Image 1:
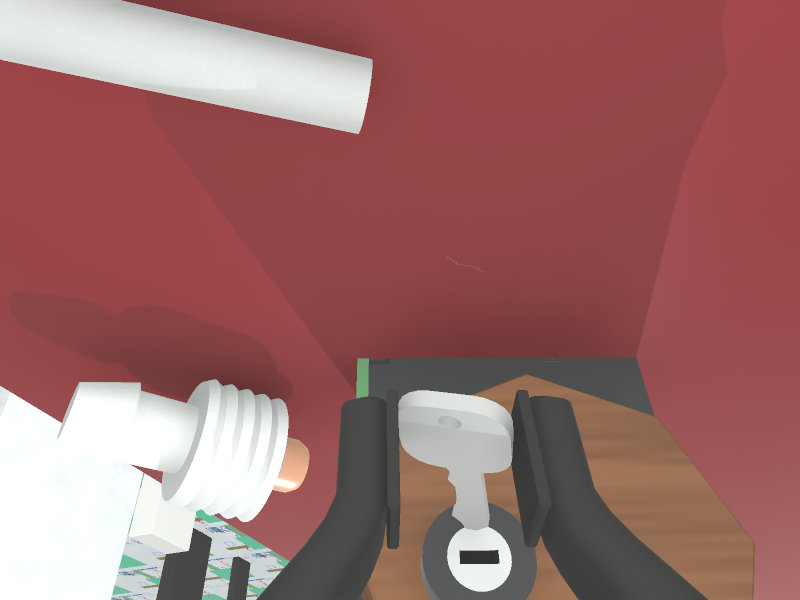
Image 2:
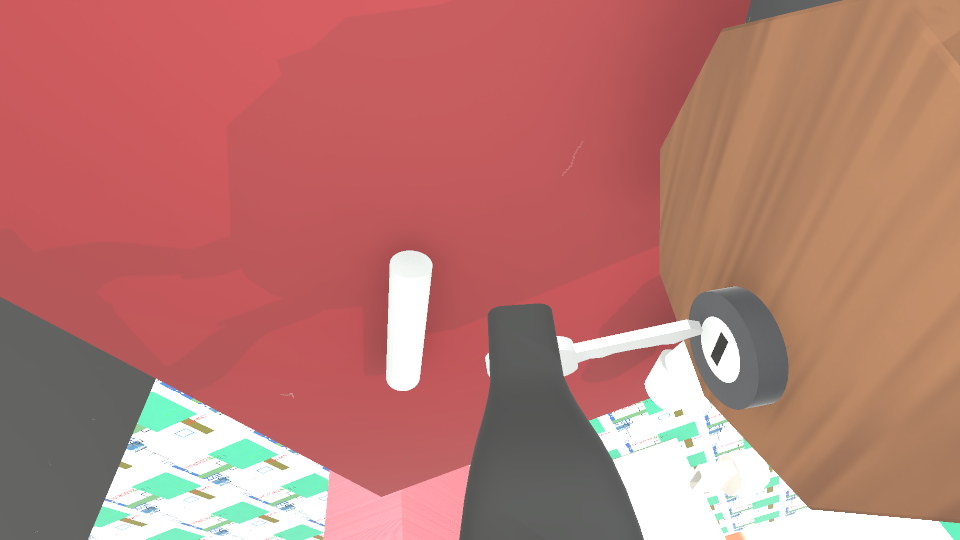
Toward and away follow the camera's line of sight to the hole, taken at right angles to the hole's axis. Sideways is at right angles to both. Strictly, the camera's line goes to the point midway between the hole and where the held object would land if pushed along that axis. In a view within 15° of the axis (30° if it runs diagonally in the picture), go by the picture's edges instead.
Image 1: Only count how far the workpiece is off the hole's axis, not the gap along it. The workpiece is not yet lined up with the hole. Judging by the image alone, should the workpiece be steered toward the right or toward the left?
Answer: Toward the right
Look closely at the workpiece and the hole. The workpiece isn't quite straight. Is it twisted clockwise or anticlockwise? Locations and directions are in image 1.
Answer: clockwise
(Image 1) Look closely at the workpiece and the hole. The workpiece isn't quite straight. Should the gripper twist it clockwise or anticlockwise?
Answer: anticlockwise
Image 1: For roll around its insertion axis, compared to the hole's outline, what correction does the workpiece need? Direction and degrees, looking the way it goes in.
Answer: Counterclockwise 15°
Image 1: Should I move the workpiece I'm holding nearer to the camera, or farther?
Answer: I should move it nearer.
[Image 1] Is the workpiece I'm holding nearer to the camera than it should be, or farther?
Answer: It's farther than it should be.
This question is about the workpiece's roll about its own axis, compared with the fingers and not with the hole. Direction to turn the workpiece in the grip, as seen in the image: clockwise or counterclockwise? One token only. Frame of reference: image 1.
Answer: counterclockwise
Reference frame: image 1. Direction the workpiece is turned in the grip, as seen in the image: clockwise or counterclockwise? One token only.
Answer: clockwise
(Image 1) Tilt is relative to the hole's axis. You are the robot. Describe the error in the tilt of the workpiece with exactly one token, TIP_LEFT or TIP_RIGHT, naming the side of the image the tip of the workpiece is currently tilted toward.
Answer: TIP_RIGHT
